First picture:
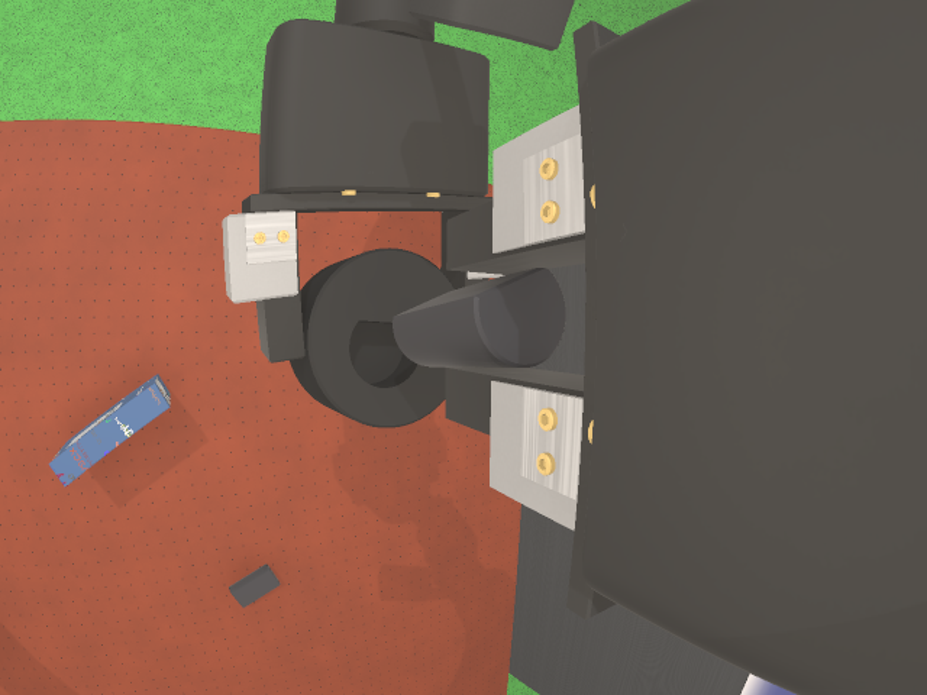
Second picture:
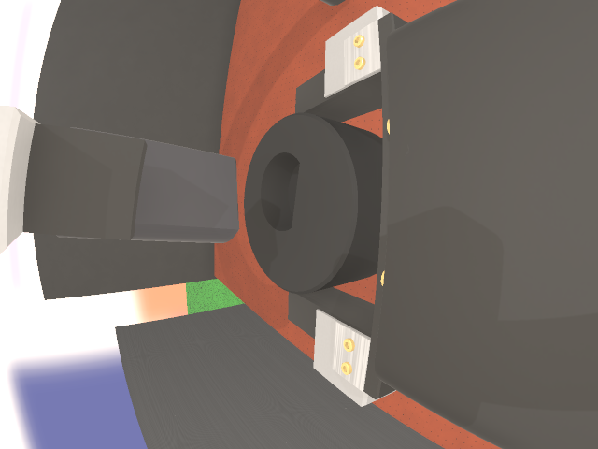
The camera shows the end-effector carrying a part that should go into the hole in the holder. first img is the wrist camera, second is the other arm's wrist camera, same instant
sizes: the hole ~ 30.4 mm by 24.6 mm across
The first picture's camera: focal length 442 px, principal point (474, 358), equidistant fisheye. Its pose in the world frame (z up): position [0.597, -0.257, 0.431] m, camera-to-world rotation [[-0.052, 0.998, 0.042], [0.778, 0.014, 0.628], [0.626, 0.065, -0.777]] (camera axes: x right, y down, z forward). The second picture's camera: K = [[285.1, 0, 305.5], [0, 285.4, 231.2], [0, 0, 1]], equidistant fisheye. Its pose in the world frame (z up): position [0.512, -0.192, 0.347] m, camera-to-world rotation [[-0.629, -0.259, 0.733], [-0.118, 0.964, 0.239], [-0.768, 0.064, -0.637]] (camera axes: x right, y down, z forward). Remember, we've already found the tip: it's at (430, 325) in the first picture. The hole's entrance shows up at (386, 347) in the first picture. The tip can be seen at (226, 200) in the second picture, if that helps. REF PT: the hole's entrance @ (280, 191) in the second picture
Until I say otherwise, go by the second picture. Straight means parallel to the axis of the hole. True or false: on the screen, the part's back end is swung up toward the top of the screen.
True
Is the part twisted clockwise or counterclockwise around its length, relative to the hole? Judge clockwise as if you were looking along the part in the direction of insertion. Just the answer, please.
Counterclockwise
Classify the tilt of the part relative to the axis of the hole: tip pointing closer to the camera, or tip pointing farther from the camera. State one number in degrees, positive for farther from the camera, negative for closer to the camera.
+5.2
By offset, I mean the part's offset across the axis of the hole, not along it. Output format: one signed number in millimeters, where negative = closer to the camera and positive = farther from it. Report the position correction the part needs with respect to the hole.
8.0
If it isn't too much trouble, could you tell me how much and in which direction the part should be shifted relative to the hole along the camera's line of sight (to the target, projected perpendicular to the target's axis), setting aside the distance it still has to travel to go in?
8.0 mm away from the camera
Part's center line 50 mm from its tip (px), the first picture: (525, 309)
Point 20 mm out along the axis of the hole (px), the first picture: (413, 350)
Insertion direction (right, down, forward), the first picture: [-0.62, -0.07, 0.78]
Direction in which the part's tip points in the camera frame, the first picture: [-0.52, 0.01, 0.86]
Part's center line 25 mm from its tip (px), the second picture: (148, 190)
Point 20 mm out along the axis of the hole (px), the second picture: (233, 190)
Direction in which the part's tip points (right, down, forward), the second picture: [0.70, 0.05, 0.71]
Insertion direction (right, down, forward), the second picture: [0.77, -0.05, 0.64]
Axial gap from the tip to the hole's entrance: 0.0263 m
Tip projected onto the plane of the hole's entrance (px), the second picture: (293, 200)
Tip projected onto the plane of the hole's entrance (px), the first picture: (392, 325)
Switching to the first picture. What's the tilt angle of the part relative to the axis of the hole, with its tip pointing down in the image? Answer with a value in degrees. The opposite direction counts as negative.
+4.1
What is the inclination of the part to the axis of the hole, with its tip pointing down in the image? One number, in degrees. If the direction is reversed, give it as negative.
+4.1
